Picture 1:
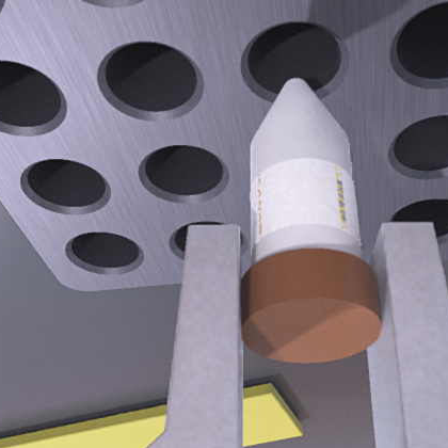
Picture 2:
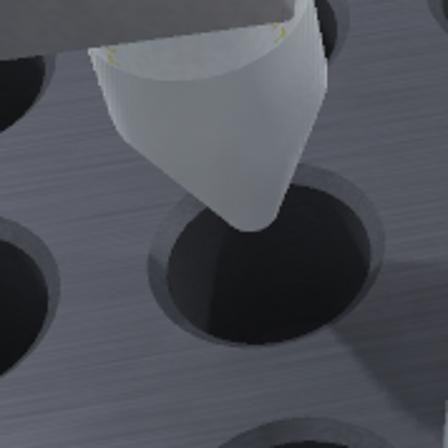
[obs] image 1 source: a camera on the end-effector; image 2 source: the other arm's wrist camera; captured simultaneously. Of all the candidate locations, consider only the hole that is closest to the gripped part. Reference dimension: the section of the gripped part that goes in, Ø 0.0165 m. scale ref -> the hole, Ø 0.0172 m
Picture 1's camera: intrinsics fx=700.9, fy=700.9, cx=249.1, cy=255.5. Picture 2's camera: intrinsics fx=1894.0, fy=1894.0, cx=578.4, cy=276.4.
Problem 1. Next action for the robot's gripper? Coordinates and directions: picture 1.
It's lined up and straight, so push it straight in.
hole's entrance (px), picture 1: (294, 66)
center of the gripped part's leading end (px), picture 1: (295, 87)
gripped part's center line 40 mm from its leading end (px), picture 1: (307, 278)
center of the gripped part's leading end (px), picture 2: (252, 211)
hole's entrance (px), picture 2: (266, 251)
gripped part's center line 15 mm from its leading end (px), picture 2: (218, 84)
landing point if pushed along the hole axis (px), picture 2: (263, 251)
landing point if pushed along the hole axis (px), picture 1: (294, 67)
